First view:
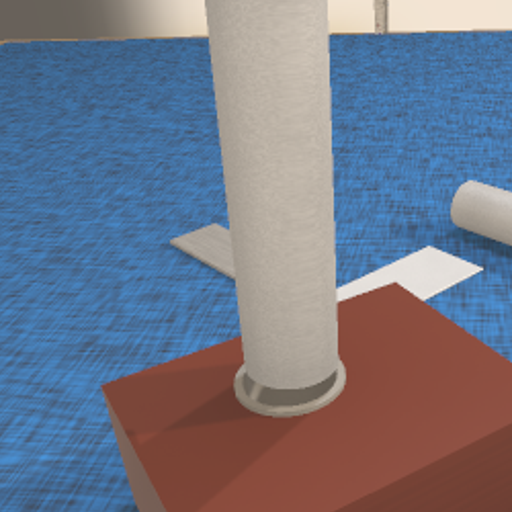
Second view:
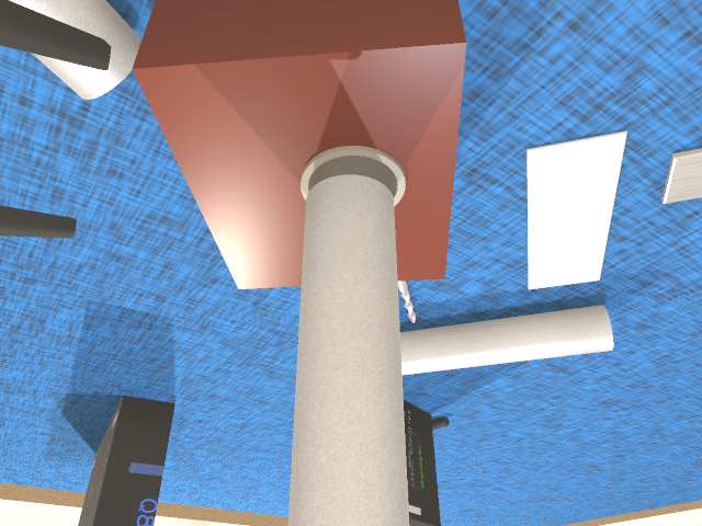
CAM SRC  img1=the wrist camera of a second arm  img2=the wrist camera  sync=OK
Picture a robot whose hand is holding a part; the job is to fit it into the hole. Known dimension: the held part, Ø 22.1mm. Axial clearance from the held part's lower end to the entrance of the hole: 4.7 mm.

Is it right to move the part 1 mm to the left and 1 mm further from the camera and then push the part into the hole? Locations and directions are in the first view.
No. Swing the part's tail end 2 deg to the left, pivoting on its tip. Then make that move, and slide it straight in.
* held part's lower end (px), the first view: (291, 361)
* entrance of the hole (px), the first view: (289, 376)
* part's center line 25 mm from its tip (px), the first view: (285, 267)
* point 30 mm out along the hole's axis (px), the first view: (276, 266)
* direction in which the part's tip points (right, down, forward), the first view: [0.00, 0.87, 0.50]
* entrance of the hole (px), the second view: (353, 187)
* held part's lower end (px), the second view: (349, 203)
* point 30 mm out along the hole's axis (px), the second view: (353, 287)
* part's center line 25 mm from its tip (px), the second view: (349, 290)
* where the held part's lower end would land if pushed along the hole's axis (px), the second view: (349, 189)
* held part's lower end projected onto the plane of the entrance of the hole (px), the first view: (293, 377)
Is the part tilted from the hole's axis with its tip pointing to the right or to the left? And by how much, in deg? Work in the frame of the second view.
0 deg
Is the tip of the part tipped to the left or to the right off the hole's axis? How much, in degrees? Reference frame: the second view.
0 deg
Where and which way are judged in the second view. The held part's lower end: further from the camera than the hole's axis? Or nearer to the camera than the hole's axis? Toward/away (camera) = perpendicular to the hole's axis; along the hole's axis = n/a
further
